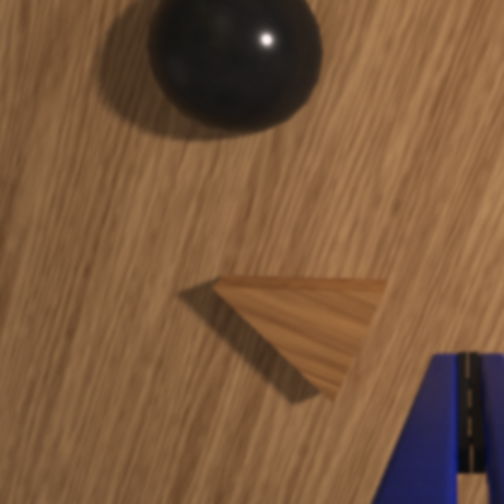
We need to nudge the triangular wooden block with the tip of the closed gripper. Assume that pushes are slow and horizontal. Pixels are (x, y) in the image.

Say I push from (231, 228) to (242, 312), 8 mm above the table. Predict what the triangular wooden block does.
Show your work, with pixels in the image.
In the image, it goes mostly down.
The center of mass is at (313, 321).
The push's line passes left of the center of mass.
Pushing down, left of the center of mass, turns it counterclockwise.
Answer: It slides, and turns counterclockwise by about 20° (seen from above).
